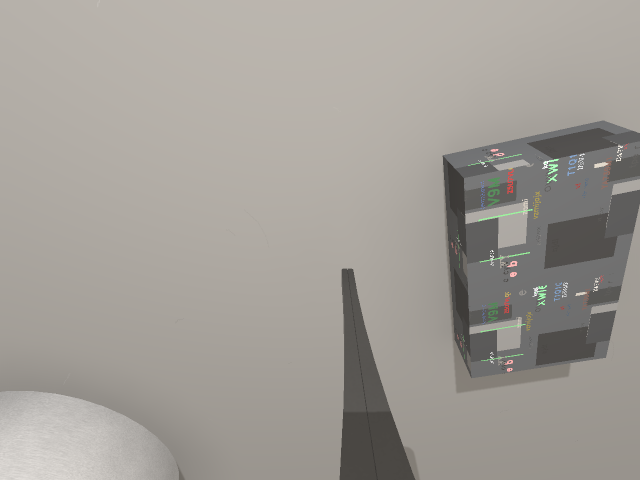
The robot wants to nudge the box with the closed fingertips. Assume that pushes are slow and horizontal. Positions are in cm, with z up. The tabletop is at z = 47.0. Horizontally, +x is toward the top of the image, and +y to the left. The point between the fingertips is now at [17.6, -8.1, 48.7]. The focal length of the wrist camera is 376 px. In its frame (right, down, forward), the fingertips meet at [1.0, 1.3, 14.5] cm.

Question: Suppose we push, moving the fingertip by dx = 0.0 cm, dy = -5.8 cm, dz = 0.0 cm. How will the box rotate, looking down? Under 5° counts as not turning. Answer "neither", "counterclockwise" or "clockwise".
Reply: neither

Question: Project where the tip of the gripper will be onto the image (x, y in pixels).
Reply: [498, 271]

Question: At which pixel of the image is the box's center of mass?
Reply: [530, 263]

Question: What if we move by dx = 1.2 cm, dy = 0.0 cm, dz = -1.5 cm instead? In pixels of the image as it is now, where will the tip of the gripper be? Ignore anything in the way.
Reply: [345, 228]
